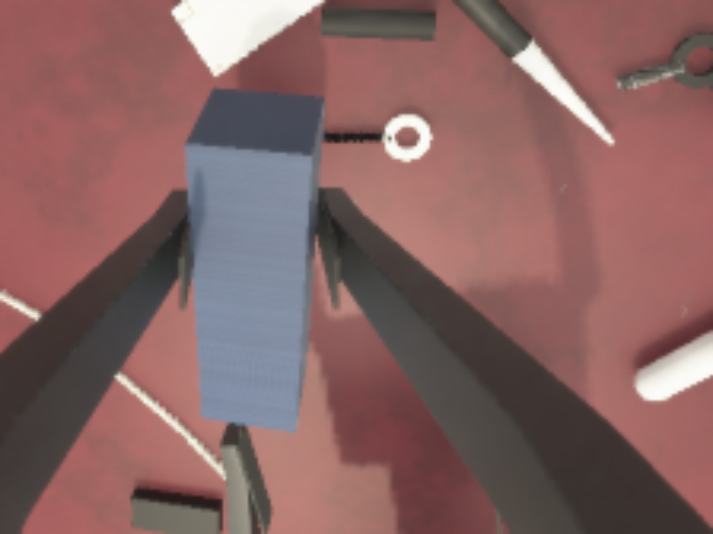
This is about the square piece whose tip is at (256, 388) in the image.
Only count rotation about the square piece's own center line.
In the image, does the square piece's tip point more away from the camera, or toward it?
Away
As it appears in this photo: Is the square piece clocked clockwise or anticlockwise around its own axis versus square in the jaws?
Clockwise
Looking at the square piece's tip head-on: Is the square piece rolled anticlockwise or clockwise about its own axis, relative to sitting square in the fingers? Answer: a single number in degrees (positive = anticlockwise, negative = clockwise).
10
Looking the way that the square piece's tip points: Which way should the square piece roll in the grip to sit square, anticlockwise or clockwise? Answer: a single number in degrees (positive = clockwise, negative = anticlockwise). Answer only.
-10
